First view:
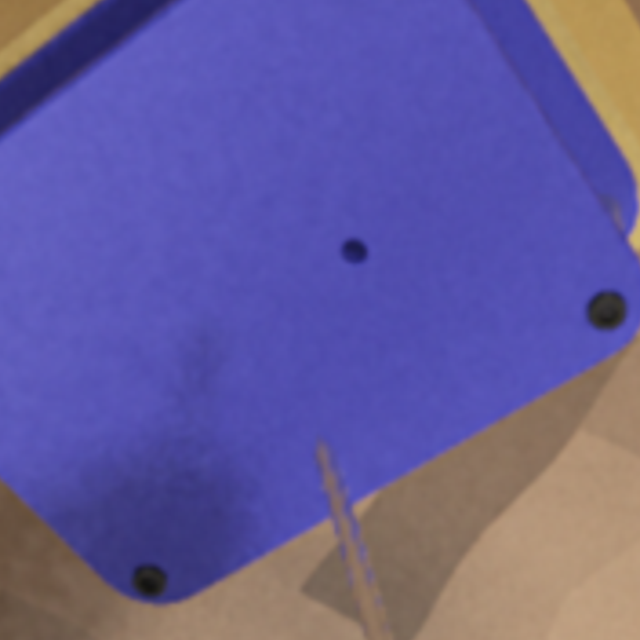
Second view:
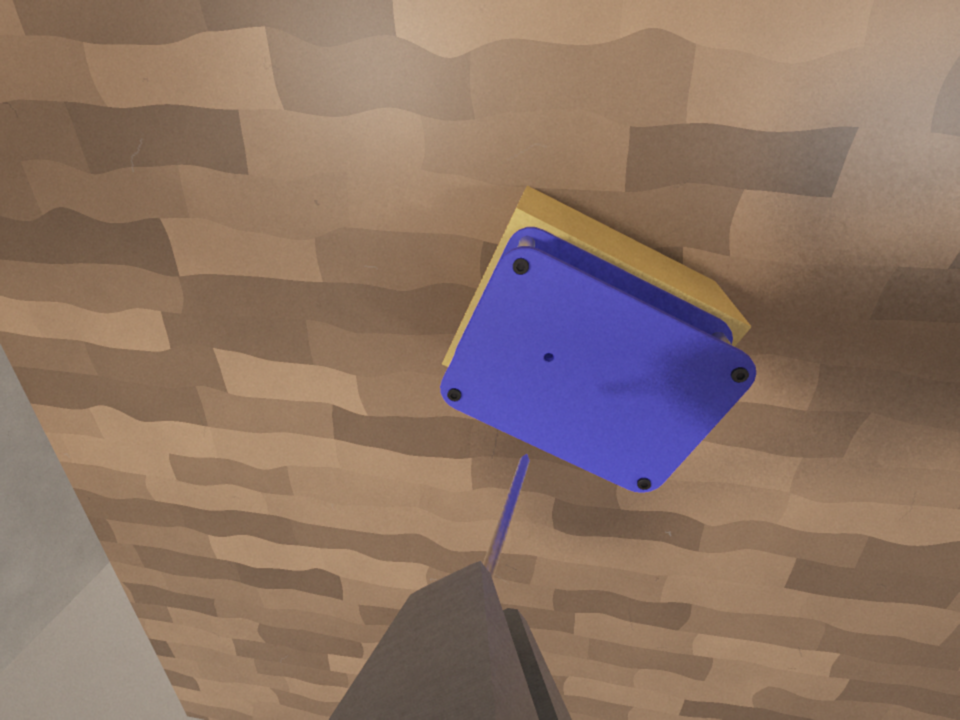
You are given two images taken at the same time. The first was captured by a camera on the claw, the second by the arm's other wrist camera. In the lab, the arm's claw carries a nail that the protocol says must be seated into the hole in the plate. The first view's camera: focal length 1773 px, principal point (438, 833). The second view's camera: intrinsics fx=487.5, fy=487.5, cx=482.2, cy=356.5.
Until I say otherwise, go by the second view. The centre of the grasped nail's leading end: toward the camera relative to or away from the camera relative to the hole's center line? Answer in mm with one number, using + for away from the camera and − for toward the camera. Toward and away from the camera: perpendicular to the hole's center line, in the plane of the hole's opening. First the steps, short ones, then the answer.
The second view: leading end at (526, 454), hole at (548, 357)
The first view: leading end at (318, 434), hole at (353, 253)
Let g be the gap along the axis, d the offset away from the second view's camera, and s the offset to the right in the second view
s ≈ -3.3 mm
In the second view it looks 21.5 mm out along the axis: 0.47 g + 0.88 d + 0.02 s = 21.5
In the first view it looks 16.0 mm out along the axis: 0.47 g - 0.34 d + 0.82 s = 16.0
Solving: g = 41.5 mm, d = 2.3 mm
=> +2.3
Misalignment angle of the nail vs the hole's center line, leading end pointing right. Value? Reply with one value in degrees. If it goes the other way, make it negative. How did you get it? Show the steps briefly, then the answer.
Leading end at (526, 454)
30 mm back along its center line: (500, 532)
If it were straight, that would be at (513, 570)
The difference has a component of 15.6 px left
At about 6.14 px/mm, that's 15.6 / 6.14 = 2.5 mm
Its rear end leans asin(2.5 / 30) = 5° that way, so its leading end points right
=> +5
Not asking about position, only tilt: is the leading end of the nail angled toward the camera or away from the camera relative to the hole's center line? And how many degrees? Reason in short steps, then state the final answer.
Leading end at (526, 454)
30 mm back along its center line: (500, 532)
If it were straight, that would be at (513, 570)
The difference has a component of 30.8 px toward the camera
At about 4.23 px/mm, that's 30.8 / 4.23 = 7.3 mm
Its rear end leans asin(7.3 / 30) = 14° that way, so its leading end points away from the camera
=> Away, 14 degrees
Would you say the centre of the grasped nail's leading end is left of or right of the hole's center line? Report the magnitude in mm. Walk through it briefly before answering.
Leading end at (526, 454), hole at (548, 357)
Gap along the axis ≈ 41.8 mm
Pushed straight in, it lands at (537, 363)
Its miss has a component of 11.3 px left
Scale that way ≈ 3.44 px/mm
Offset = 11.3 / 3.44 = 3.3 mm
=> Left, 3.3 mm
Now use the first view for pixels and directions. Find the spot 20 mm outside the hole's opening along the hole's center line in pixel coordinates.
(340, 349)
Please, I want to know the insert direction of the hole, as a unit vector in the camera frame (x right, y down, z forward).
[0.03, -0.71, 0.70]
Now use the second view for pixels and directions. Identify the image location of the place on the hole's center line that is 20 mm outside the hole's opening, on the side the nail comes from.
(546, 394)
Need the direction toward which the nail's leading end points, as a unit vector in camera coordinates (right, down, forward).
[0.22, -0.23, 0.95]
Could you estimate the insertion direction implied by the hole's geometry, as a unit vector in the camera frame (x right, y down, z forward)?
[0.15, -0.47, 0.87]
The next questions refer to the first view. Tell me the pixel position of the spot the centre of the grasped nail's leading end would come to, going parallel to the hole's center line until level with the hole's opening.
(350, 218)
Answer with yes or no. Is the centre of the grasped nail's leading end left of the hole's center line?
Yes
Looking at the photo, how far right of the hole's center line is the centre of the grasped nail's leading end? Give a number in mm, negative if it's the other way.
-0.9
